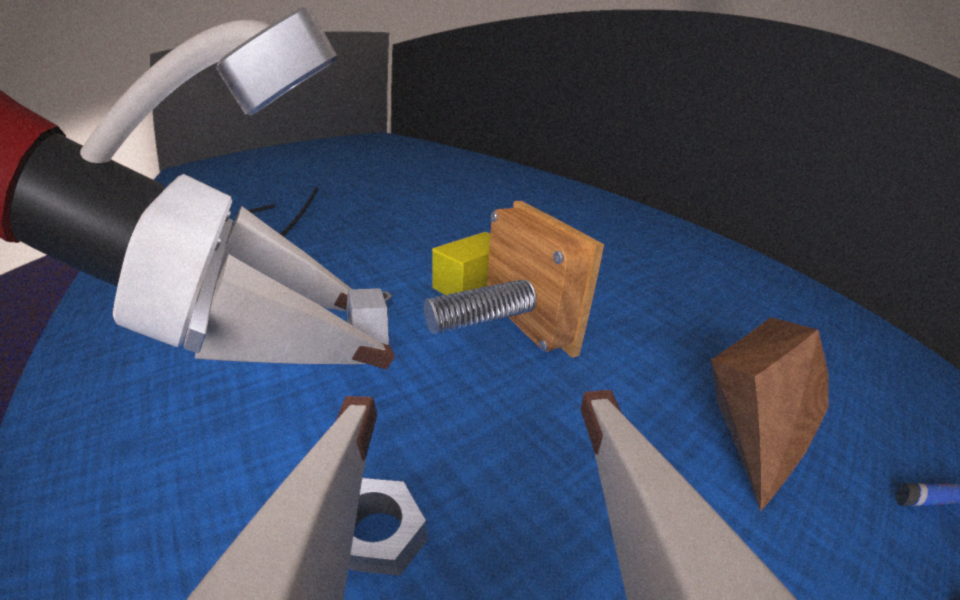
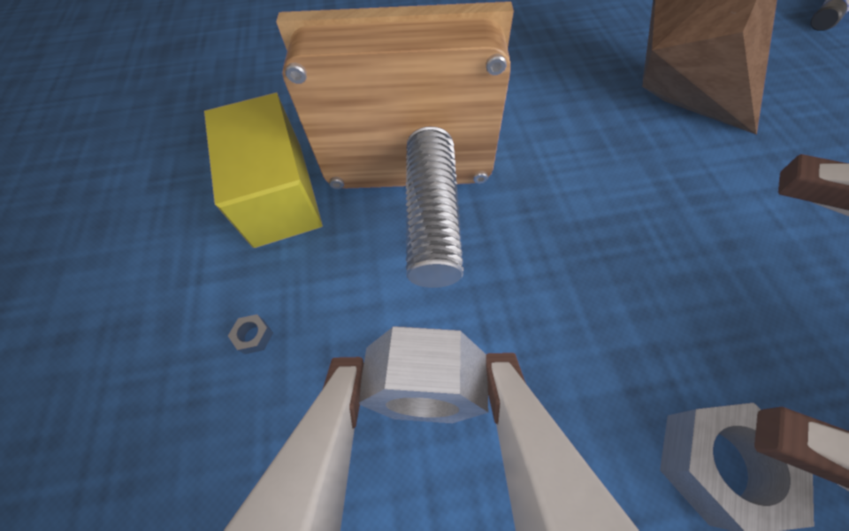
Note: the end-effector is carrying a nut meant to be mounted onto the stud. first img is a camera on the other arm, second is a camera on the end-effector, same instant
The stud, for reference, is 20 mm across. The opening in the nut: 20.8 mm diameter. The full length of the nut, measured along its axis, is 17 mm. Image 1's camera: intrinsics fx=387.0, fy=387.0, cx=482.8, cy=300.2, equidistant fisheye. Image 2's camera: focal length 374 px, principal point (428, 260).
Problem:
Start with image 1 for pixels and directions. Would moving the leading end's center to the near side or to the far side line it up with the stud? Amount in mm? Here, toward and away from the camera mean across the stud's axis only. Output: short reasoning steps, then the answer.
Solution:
Image 1: leading end at (382, 324), stud at (429, 316)
Image 2: leading end at (426, 350), stud at (434, 276)
Let g be the gap along the axis, d the offset away from image 1's camera, and s the offset downward in image 1
s ≈ -1.3 mm
In image 1 it looks 24.7 mm out along the axis: 0.96 g + 0.29 d = 24.7
In image 2 it looks -3.5 mm across the axis (right is positive): -0.83 d + 0.56 s = -3.5
Solving: g = 24.7 mm, d = 3.3 mm
Answer: near side, 3.3 mm

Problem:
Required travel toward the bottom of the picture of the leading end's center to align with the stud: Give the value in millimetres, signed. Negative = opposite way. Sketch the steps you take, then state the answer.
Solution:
Leading end at (382, 324), stud at (429, 316)
Gap along the axis ≈ 24.8 mm
Pushed straight on, it lands at (427, 314)
Its miss has a component of 2.4 px toward the top of the picture
Scale that way ≈ 1.9 px/mm
Offset = 2.4 / 1.9 = 1.3 mm
Answer: +1.3

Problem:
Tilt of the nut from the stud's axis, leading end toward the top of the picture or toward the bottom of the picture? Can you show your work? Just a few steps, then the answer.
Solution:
Leading end at (382, 324)
10 mm back along its center line: (363, 325)
If it were straight, that would be at (363, 328)
The difference has a component of 2.9 px toward the top of the picture
At about 1.97 px/mm, that's 2.9 / 1.97 = 1.5 mm
Its rear end leans asin(1.5 / 10) = 9° that way, so its leading end points toward the bottom of the picture
Answer: down
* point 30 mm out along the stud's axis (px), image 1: (374, 328)
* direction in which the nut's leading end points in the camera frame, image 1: [0.91, -0.04, 0.42]
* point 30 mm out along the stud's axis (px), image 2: (438, 366)
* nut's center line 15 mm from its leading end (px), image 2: (423, 400)
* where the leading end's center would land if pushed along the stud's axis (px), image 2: (424, 277)

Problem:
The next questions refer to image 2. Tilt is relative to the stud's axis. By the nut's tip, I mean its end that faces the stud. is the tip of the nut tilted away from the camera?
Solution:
yes

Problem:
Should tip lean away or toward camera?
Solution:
toward
